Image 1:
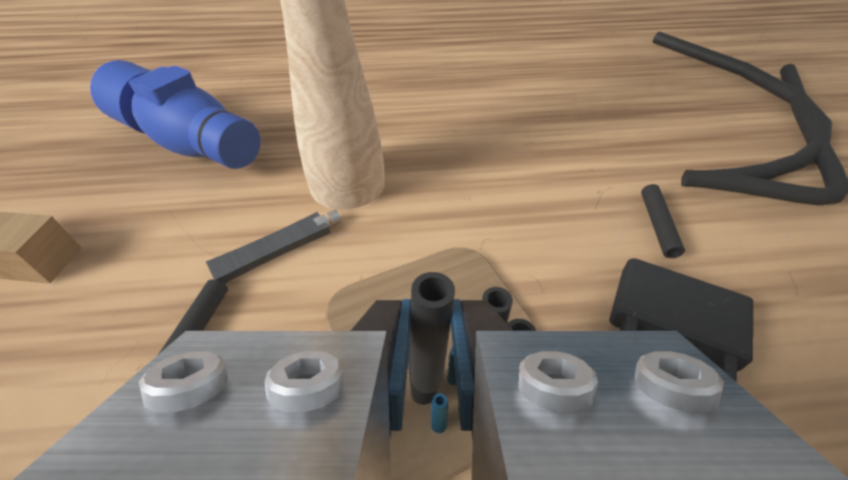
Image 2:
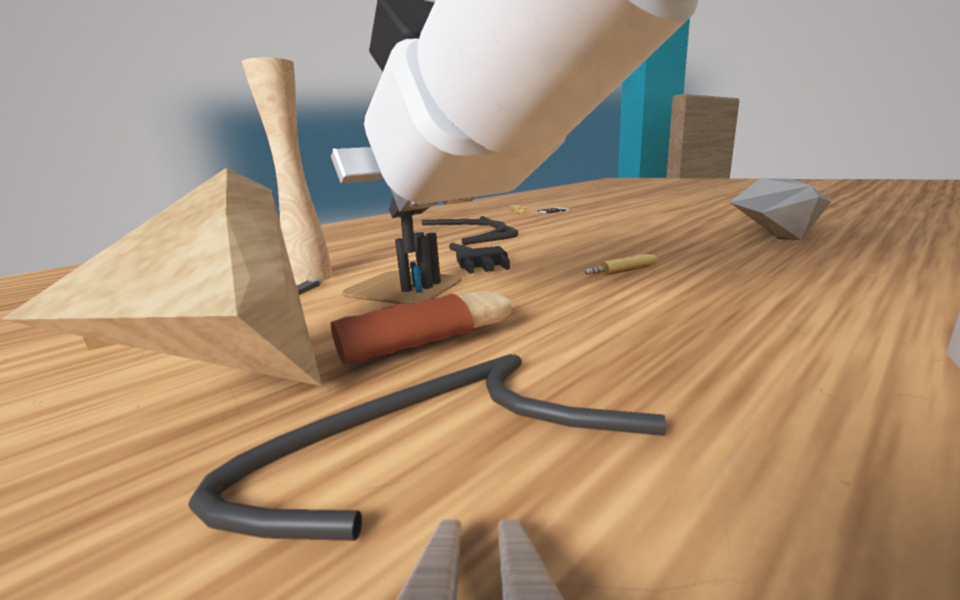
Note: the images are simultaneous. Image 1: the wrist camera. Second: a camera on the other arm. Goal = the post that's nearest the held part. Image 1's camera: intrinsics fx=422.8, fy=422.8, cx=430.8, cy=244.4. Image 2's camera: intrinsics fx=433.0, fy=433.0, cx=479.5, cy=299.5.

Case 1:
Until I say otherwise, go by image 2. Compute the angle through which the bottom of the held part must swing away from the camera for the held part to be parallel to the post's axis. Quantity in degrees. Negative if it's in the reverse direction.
0.9

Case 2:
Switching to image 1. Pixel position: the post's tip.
[440, 400]

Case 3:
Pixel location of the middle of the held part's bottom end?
[427, 378]

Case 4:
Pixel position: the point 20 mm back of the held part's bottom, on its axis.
[430, 327]

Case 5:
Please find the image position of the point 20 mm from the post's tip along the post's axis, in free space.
[441, 358]

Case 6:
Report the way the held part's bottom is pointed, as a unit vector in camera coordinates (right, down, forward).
[-0.04, 0.66, 0.75]

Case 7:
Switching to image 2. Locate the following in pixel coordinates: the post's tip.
[416, 266]

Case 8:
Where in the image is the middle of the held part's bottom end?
[409, 252]

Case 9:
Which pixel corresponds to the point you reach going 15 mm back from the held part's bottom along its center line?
[407, 225]

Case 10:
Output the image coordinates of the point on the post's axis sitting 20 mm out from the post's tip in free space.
[412, 232]

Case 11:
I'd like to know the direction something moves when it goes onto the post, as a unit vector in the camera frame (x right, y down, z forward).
[0.06, 0.94, 0.33]

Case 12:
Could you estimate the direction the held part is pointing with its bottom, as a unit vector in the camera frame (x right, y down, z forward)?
[0.03, 0.95, 0.31]

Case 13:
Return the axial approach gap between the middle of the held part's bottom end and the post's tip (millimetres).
8.9

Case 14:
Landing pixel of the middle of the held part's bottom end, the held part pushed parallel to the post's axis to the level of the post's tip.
[411, 267]

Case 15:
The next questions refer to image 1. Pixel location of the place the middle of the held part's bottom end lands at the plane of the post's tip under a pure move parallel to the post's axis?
[427, 395]

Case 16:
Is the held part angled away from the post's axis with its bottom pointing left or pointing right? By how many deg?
2.1° left

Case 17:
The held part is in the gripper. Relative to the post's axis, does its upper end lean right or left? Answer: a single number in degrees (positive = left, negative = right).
-2.1
